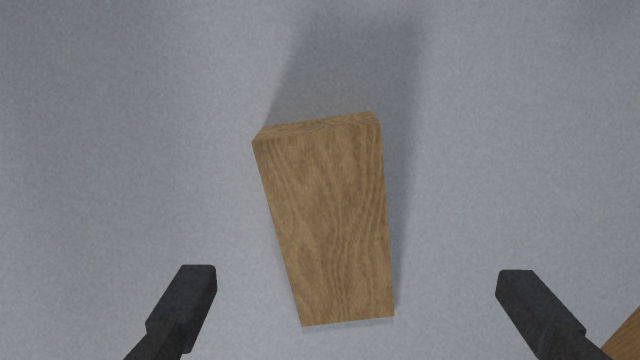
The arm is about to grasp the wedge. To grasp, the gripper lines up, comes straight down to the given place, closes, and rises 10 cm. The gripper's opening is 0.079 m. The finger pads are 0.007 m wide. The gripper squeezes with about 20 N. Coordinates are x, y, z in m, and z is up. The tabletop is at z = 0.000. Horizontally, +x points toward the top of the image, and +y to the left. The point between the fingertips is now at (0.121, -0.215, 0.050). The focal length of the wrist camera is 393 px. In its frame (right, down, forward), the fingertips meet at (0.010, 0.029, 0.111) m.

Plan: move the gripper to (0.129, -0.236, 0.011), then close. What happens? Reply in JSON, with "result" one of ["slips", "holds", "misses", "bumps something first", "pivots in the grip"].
{"result": "bumps something first"}
